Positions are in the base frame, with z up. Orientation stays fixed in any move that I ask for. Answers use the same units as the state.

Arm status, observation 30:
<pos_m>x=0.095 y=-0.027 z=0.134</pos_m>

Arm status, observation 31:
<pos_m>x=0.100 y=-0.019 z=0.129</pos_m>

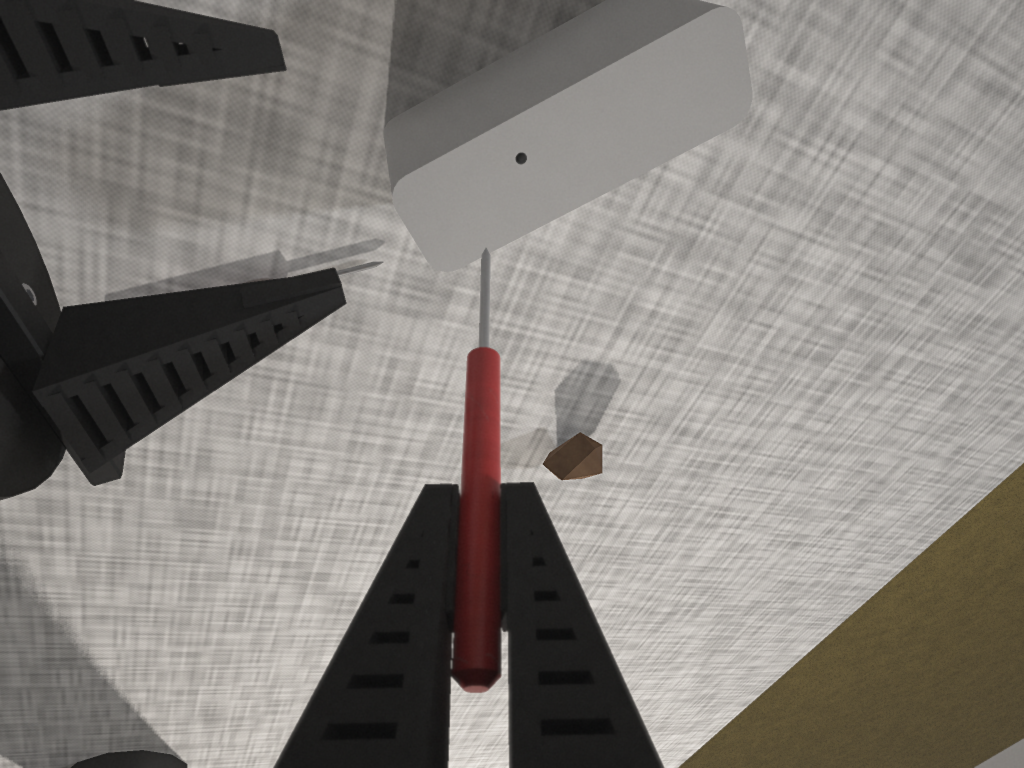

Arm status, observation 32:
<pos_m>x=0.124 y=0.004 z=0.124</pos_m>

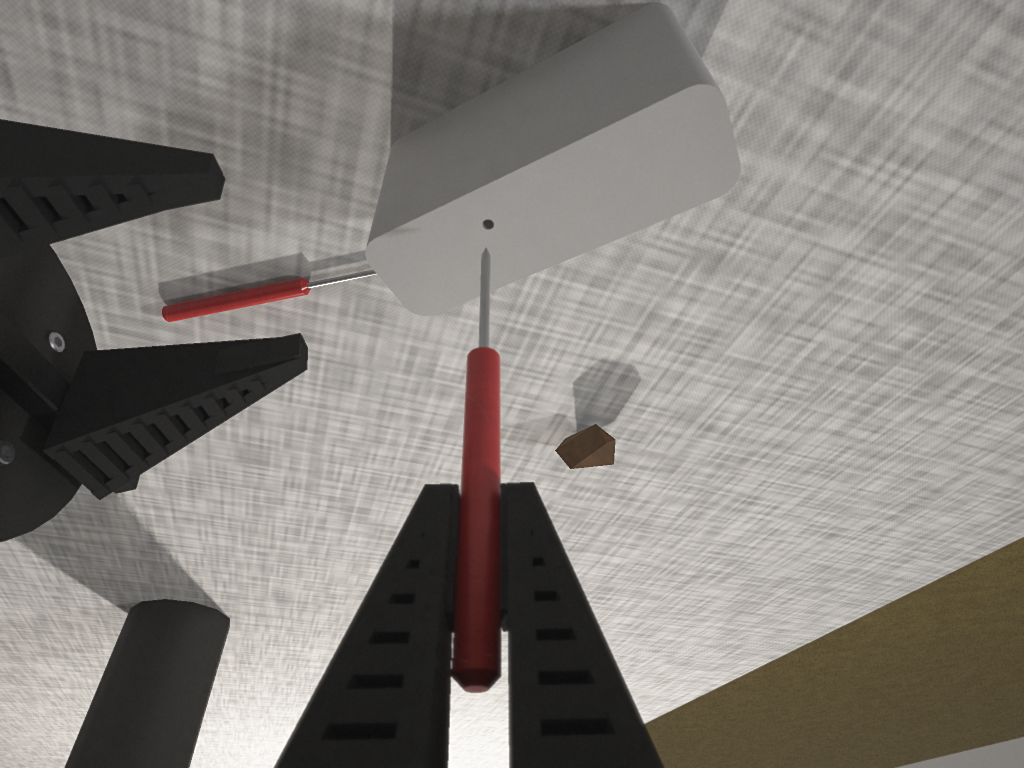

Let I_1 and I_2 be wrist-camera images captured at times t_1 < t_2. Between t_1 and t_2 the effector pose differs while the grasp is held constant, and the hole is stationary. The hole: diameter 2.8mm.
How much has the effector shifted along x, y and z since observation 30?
x=0.029 y=0.031 z=-0.010
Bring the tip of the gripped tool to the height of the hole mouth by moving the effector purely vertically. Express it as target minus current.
x=0.000 y=0.000 z=-0.009
